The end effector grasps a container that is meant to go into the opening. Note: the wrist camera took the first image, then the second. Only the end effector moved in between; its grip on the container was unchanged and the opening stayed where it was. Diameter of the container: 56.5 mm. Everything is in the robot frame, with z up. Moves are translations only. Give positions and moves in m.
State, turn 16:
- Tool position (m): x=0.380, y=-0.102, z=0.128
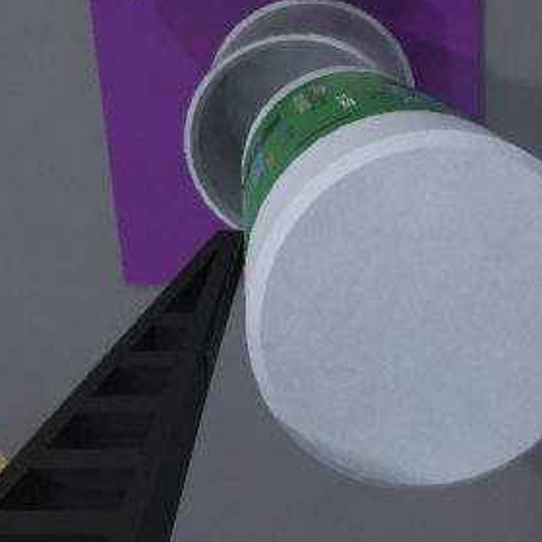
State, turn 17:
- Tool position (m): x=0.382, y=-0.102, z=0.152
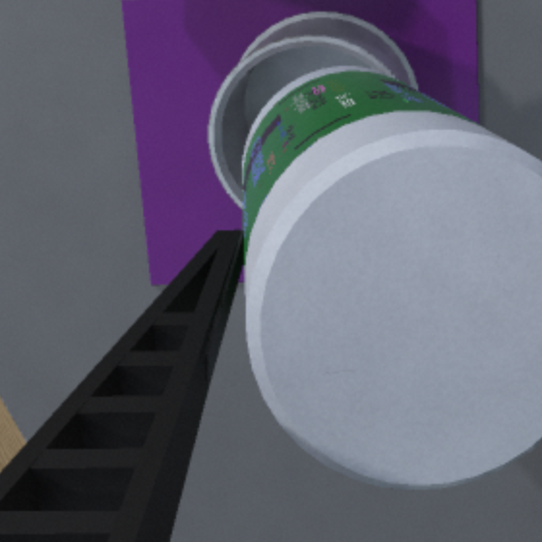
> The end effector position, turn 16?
x=0.380, y=-0.102, z=0.128
